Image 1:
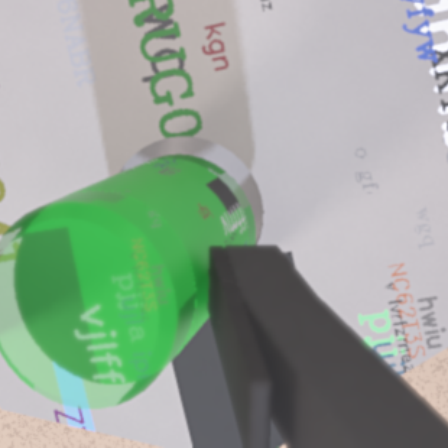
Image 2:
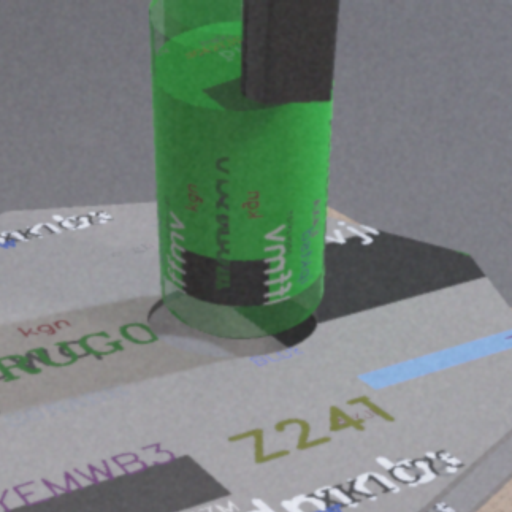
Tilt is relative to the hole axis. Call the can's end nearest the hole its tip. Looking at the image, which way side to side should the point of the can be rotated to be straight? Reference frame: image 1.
Left
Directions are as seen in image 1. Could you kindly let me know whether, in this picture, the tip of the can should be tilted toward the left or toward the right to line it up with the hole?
The tip should be tilted toward the left.
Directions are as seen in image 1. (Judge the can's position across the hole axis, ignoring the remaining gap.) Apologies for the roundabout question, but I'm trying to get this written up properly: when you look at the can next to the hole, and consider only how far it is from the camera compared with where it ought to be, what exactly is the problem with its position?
It's too far from the camera
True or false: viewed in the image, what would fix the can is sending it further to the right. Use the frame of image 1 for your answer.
False
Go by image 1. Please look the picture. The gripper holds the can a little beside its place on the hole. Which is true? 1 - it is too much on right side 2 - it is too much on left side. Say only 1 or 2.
1
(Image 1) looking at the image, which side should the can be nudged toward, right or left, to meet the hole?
left
